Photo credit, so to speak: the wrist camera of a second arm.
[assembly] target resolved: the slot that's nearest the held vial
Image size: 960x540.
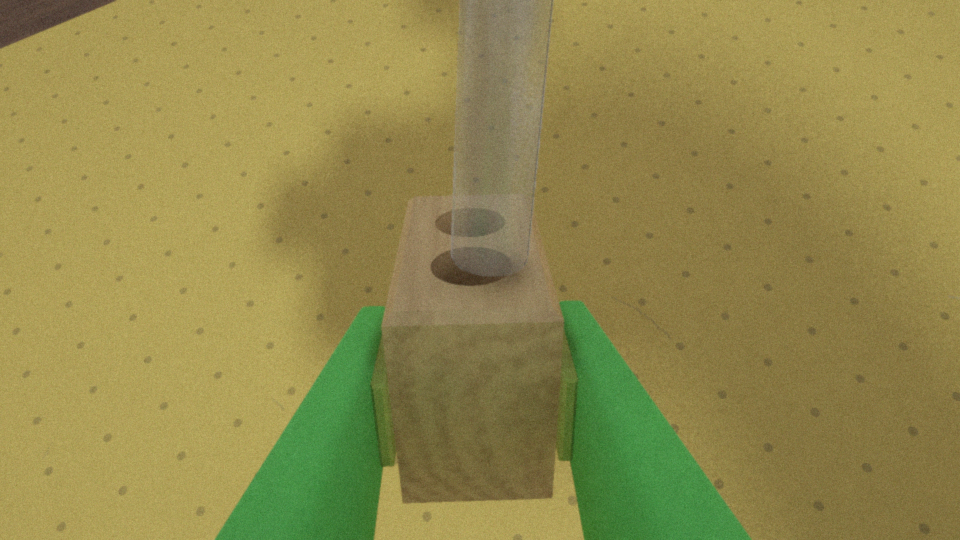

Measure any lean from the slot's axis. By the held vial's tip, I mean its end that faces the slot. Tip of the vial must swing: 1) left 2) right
2
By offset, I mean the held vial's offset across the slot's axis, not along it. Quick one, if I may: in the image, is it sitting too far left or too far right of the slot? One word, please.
right
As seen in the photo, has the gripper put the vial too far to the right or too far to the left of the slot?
It has put it too far to the right.
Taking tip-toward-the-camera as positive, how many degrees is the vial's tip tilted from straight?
4 degrees
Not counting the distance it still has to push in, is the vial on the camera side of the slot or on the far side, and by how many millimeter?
On the camera side, 1.6 mm.
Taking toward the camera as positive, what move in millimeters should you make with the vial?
-1.6 mm
